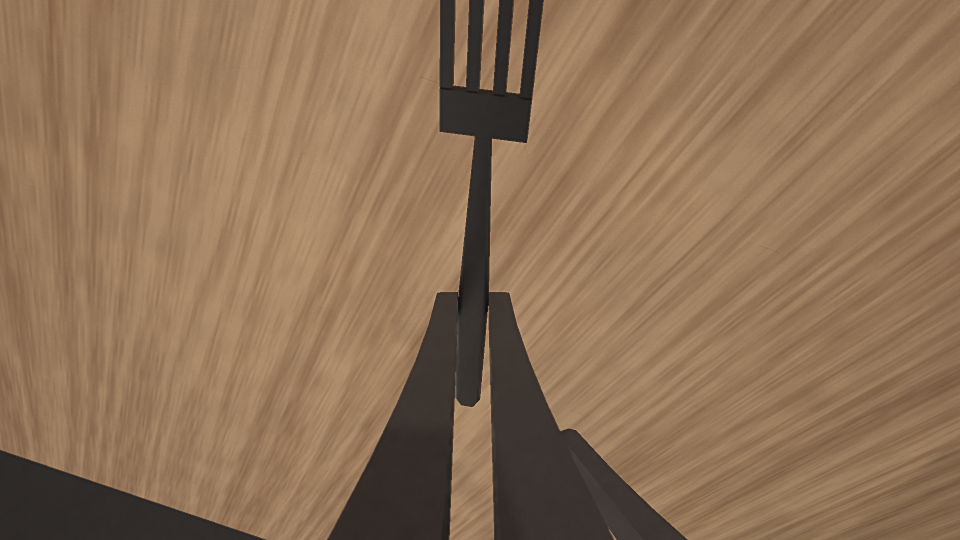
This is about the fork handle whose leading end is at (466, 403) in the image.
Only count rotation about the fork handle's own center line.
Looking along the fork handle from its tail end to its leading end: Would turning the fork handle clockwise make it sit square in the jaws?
no
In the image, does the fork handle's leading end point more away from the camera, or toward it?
away
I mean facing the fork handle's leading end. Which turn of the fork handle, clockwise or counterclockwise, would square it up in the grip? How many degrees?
9° clockwise
